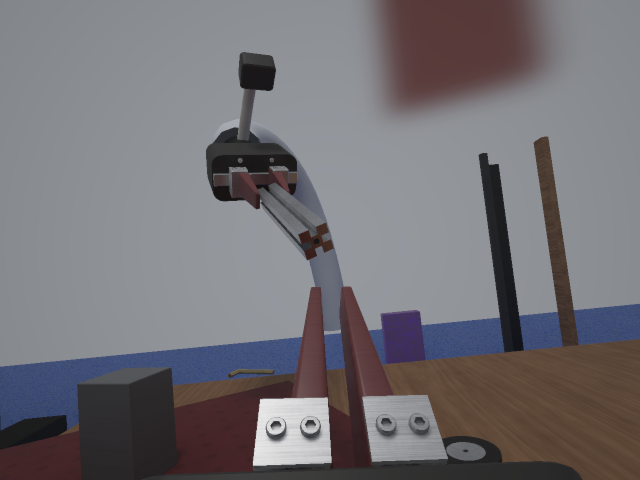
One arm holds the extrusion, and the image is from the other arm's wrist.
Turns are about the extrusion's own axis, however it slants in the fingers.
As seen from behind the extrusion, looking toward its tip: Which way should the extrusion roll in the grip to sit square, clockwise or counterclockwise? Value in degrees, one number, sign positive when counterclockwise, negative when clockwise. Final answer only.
19
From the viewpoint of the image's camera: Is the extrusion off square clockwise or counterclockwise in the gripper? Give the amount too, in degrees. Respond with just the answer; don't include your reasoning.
Counterclockwise, 19 degrees
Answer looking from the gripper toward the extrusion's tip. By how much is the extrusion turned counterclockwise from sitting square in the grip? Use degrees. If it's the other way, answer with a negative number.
-19
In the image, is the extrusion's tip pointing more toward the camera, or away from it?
Toward
